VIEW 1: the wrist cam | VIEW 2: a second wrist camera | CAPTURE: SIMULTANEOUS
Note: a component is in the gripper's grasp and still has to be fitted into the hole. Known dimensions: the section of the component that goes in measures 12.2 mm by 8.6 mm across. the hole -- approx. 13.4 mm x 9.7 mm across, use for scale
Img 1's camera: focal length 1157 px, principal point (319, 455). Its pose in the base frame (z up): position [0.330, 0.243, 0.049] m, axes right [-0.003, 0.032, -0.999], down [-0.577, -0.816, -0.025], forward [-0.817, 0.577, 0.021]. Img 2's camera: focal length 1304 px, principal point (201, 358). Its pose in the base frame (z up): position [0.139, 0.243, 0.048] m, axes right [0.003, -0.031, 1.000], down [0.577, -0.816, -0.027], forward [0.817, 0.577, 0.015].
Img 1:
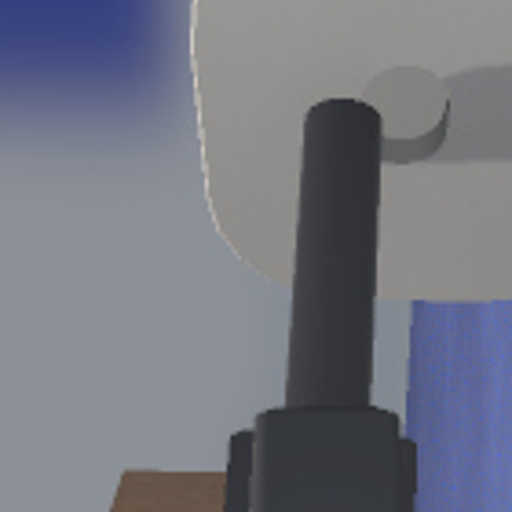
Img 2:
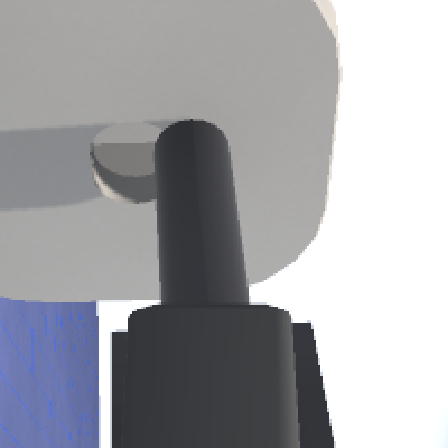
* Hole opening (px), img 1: (404, 116)
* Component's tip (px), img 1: (343, 133)
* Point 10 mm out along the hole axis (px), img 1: (405, 178)
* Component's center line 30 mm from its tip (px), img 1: (329, 382)
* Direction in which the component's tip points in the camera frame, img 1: [0.05, -0.94, 0.35]
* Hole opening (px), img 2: (133, 164)
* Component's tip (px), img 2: (192, 167)
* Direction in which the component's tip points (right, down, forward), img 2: [-0.05, -0.64, 0.76]
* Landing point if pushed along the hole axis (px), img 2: (191, 156)
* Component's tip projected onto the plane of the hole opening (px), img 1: (343, 123)
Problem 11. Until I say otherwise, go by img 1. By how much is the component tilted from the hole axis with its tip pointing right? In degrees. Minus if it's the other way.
+2
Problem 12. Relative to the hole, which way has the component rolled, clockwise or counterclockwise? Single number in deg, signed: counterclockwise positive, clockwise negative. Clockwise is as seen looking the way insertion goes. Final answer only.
0
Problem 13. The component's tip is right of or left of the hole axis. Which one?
Left
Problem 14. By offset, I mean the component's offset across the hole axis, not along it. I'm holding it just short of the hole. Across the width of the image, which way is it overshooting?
To the left.
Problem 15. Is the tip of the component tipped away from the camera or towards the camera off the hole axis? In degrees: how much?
Towards, 15 degrees
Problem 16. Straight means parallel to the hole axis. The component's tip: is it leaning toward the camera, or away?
toward
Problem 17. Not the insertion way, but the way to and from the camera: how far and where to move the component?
0.9 mm closer to the camera
